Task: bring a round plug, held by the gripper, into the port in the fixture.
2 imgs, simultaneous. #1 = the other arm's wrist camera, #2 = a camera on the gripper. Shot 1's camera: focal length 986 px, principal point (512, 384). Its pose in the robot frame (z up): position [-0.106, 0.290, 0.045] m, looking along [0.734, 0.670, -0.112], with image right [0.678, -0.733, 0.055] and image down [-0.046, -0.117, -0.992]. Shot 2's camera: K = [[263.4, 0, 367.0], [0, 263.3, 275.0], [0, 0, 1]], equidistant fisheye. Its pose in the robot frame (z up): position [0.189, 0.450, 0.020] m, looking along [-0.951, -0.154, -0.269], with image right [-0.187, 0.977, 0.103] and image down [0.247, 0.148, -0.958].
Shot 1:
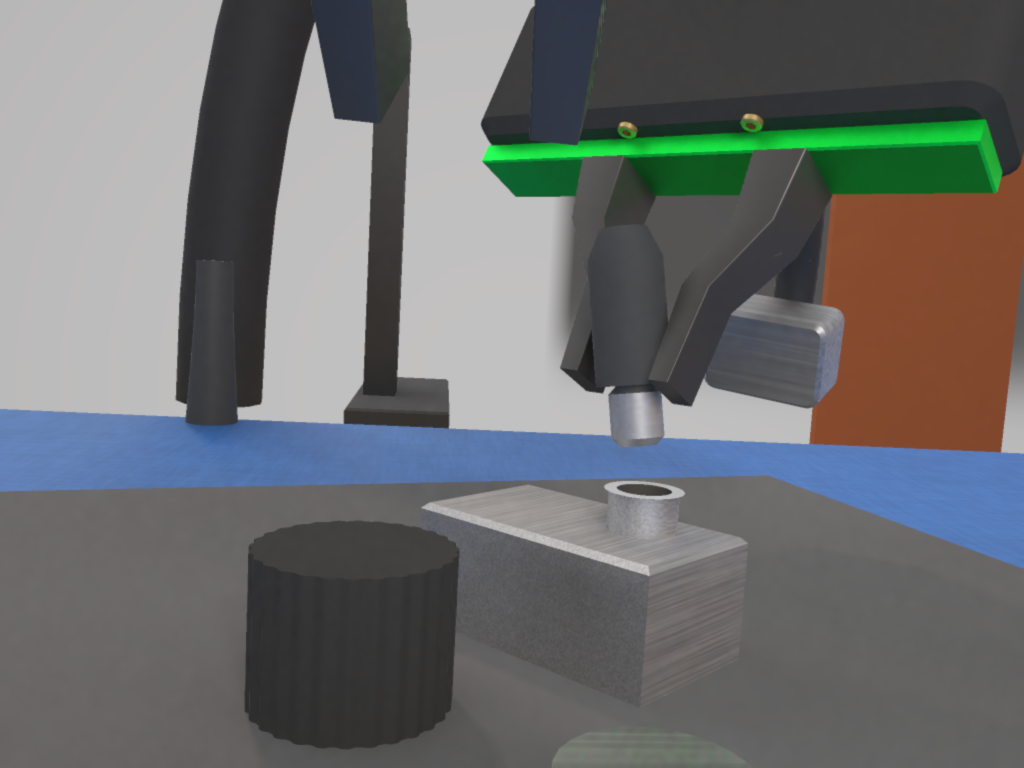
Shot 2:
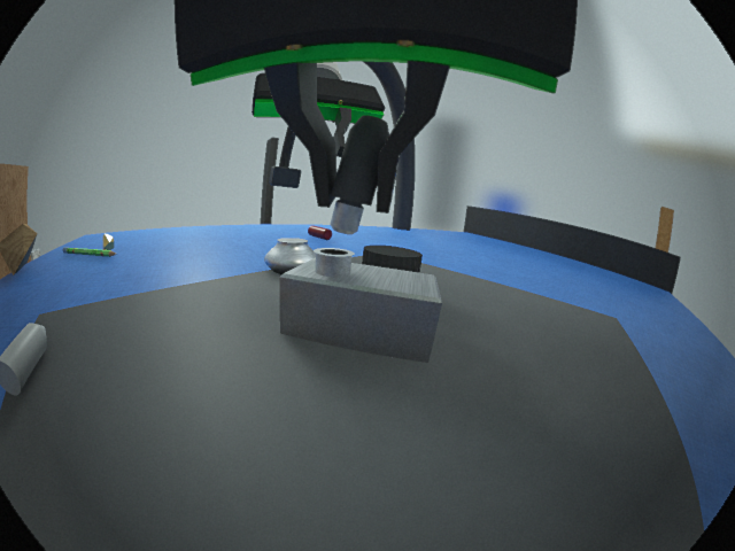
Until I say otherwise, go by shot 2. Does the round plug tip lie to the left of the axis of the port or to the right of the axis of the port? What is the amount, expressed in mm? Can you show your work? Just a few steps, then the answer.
Lower end at (342, 231), port at (334, 251)
Gap along the axis ≈ 9.6 mm
Pushed straight in, it lands at (340, 253)
Its miss has a component of 6.9 px to the right
Scale that way ≈ 2.26 px/mm
Offset = 6.9 / 2.26 = 3.1 mm
So: 3.1 mm right
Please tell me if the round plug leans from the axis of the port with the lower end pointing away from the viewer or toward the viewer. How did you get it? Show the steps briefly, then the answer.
Lower end at (342, 231)
50 mm back along its center line: (374, 120)
If it were straight, that would be at (354, 118)
The difference has a component of 1.7 px toward the viewer
At about 0.71 px/mm, that's 1.7 / 0.71 = 2.4 mm
Its back end leans asin(2.4 / 50) = 3° that way, so its lower end points away from the viewer
So: Away
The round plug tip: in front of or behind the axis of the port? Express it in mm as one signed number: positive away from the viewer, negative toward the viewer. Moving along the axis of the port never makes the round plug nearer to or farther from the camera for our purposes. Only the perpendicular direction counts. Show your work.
Shot 2: lower end at (342, 231), port at (334, 251)
Shot 1: lower end at (638, 445), port at (644, 489)
Let g be the gap along the axis, d the offset away from shot 2's camera, and s the offset to the right in shot 2
s ≈ 3.0 mm
In shot 2 it looks 8.9 mm out along the axis: 0.98 g + 0.19 d = 8.9
In shot 1 it looks 10.1 mm out along the axis: 0.98 g - 0.2 d + 0.06 s = 10.1
Solving: g = 9.6 mm, d = -2.6 mm
So: -2.6
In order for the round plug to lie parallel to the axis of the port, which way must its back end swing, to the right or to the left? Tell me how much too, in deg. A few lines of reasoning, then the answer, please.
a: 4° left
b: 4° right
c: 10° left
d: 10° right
Lower end at (342, 231)
50 mm back along its center line: (374, 120)
If it were straight, that would be at (354, 118)
The difference has a component of 19.6 px to the right
At about 2.37 px/mm, that's 19.6 / 2.37 = 8.3 mm
Its back end leans asin(8.3 / 50) = 10° that way, so its lower end points to the left
So: c
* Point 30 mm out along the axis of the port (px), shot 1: (653, 359)
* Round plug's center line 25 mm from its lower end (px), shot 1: (630, 337)
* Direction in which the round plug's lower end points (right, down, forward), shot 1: [0.07, 1.00, -0.01]
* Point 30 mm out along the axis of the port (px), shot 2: (340, 184)
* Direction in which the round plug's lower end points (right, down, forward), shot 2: [-0.27, 0.92, 0.29]
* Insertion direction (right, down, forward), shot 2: [-0.10, 0.96, 0.27]
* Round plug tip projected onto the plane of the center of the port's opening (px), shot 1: (635, 486)
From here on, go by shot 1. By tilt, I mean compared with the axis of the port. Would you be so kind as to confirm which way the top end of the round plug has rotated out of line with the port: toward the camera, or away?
Away
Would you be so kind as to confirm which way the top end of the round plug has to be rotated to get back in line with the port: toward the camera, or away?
Toward
